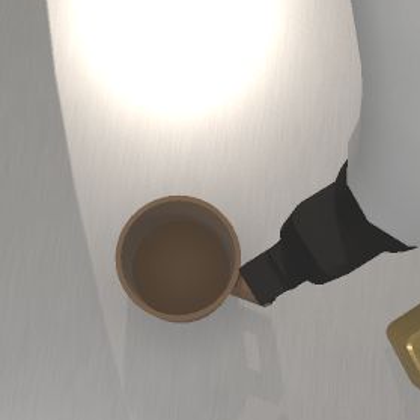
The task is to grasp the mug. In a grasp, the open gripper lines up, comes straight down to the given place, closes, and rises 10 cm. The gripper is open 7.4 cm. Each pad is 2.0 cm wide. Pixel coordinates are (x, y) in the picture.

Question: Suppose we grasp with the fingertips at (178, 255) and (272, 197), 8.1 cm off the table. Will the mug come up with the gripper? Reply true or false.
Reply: true
